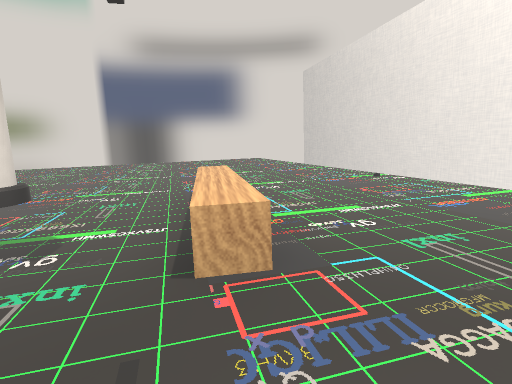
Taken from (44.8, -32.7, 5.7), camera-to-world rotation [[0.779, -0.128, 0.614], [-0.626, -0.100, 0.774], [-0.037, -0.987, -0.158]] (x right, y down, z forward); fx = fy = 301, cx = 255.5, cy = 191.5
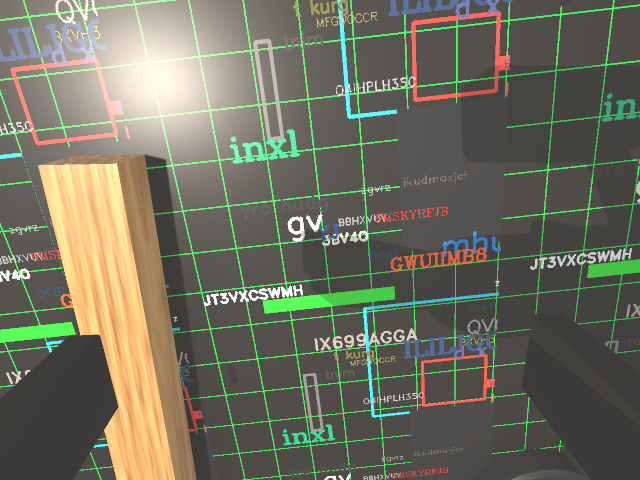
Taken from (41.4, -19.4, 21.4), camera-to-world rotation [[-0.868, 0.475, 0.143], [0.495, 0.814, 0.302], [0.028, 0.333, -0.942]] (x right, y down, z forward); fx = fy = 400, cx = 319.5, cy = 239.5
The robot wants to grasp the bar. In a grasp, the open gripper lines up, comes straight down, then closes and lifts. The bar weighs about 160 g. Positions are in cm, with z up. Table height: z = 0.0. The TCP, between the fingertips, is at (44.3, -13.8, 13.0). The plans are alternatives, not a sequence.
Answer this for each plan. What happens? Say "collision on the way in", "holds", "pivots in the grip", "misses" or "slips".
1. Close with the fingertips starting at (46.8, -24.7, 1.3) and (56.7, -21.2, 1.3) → slips
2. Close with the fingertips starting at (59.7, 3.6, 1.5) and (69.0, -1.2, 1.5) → misses
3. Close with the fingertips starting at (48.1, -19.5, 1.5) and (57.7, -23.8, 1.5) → holds
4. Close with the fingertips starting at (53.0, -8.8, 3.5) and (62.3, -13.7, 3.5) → misses
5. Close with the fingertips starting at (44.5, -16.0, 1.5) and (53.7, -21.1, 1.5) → collision on the way in
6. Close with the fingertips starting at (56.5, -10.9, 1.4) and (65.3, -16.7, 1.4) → collision on the way in
